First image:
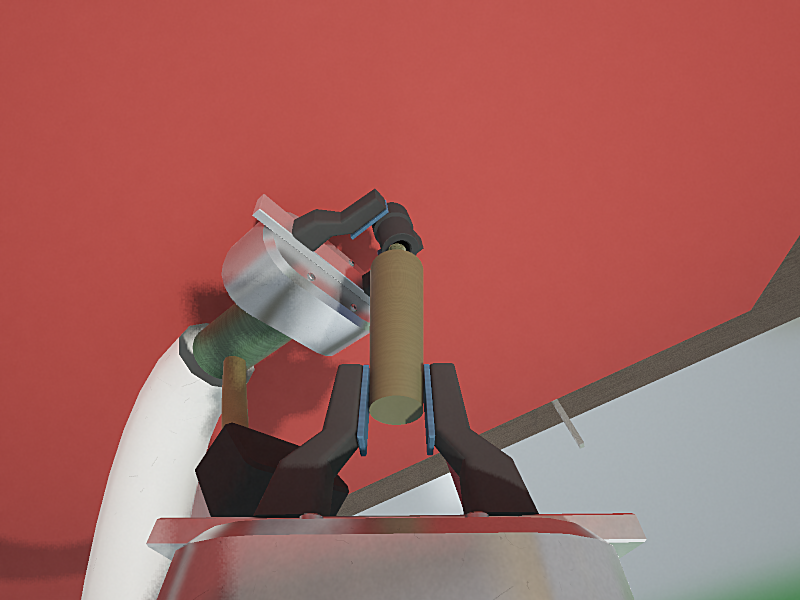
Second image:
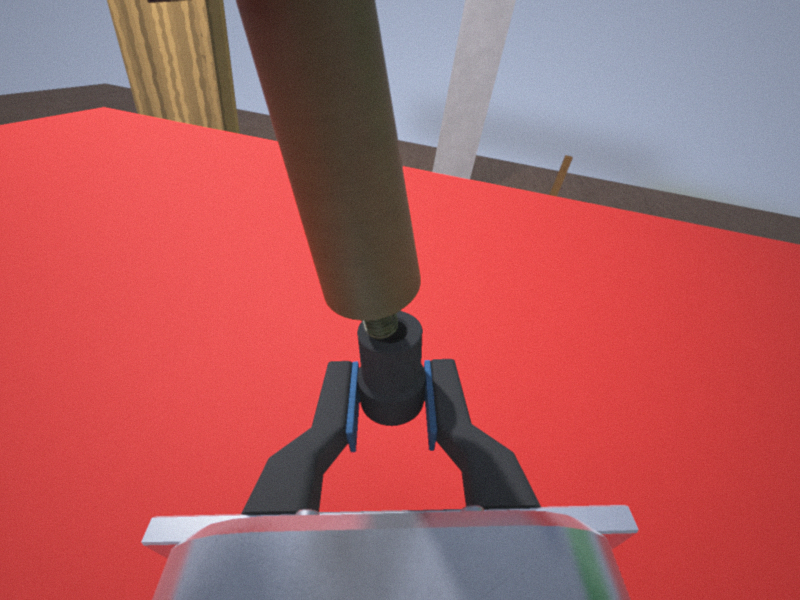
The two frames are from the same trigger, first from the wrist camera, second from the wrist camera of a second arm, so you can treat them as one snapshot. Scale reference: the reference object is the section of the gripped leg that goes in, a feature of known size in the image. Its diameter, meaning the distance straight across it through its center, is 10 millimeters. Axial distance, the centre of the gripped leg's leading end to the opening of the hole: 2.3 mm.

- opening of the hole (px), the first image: (400, 250)
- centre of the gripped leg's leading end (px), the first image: (396, 251)
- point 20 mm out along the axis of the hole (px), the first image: (408, 272)
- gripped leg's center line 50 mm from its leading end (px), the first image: (396, 319)
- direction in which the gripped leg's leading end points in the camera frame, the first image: [0.00, -0.67, 0.75]
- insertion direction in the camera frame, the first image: [-0.19, -0.65, 0.74]
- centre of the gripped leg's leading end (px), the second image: (381, 326)
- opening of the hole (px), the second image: (389, 329)
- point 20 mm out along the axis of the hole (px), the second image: (388, 273)
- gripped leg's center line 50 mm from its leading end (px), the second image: (344, 161)
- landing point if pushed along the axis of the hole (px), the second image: (382, 331)
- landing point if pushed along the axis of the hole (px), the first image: (396, 248)
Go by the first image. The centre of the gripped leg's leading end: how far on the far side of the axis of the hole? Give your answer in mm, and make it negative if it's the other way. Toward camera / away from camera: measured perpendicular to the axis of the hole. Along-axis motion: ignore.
-1.7
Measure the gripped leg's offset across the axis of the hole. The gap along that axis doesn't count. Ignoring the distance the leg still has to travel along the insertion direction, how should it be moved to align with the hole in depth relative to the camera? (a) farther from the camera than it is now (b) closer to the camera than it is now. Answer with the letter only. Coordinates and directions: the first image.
a
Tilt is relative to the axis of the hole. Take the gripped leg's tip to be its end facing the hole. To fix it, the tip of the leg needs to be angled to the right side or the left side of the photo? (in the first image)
It needs to be angled to the left side.
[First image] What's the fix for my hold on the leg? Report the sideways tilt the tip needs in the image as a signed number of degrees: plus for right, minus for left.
-10°
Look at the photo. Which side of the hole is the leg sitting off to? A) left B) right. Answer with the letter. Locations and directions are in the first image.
A
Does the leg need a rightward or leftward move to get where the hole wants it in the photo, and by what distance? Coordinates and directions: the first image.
Rightward, 2.0 mm
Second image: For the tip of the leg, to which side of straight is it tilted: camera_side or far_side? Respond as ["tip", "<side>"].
["tip", "far_side"]
